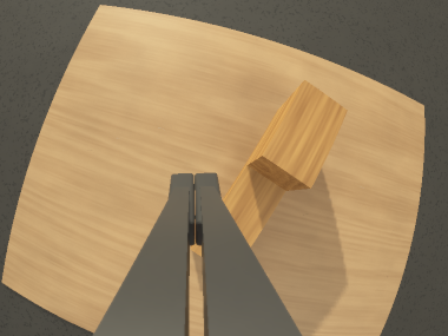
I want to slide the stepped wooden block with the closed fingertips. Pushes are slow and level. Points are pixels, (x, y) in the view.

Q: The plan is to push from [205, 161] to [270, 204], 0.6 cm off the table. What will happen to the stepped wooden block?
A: It slides, and turns counterclockwise by about 40° (seen from above).

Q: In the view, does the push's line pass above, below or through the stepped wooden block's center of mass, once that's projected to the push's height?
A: Below it

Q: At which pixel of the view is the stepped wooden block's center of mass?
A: [278, 163]
